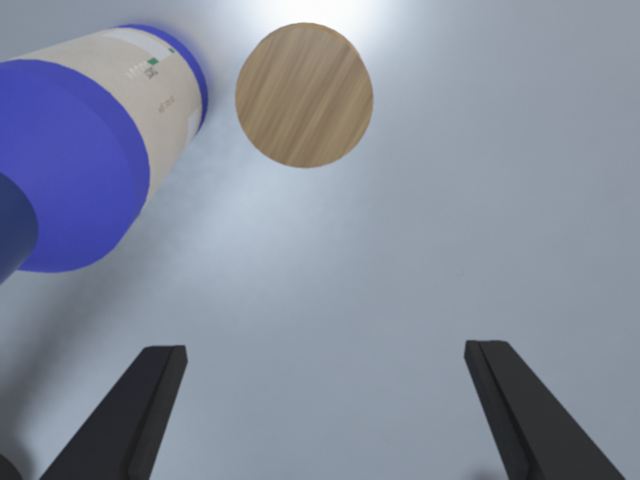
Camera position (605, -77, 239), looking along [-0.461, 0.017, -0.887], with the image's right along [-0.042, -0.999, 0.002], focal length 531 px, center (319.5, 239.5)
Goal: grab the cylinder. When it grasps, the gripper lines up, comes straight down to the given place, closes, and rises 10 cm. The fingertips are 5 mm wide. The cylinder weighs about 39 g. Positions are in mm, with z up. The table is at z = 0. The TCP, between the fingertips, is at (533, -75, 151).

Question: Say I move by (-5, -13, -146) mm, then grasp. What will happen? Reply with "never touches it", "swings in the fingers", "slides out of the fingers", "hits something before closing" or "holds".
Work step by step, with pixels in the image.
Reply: Open fingertips: (287, 153) and (413, 150)
Their height above the table: 5 mm
Way in: a finger hits the cylinder at (283, 164).
Answer: hits something before closing

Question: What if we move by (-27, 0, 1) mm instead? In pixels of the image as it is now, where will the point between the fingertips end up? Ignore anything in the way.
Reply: (329, 442)

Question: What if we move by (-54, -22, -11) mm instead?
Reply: (413, 477)

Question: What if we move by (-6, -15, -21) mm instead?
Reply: (384, 314)

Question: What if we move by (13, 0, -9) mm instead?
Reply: (322, 273)

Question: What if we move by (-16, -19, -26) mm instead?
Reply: (398, 333)

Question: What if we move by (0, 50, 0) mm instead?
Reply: (90, 358)

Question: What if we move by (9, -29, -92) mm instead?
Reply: (404, 158)
